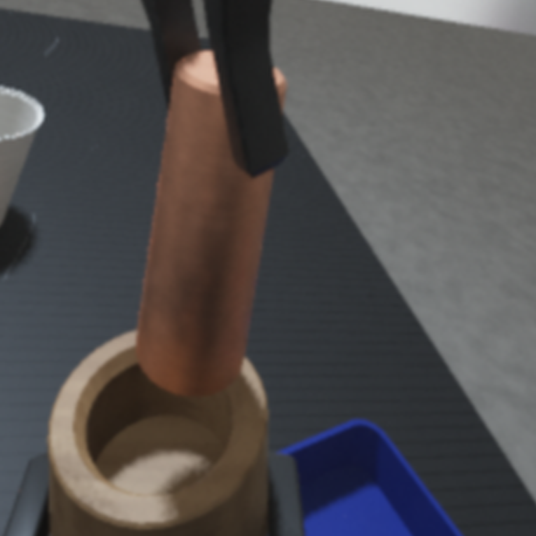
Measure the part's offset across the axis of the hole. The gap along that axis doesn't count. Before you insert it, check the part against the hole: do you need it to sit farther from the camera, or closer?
Closer
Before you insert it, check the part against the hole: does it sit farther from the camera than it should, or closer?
Farther
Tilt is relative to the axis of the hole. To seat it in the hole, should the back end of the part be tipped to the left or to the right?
left
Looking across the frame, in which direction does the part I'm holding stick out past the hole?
To the right.
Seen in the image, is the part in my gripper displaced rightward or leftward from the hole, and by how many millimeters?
Rightward, 4.9 mm
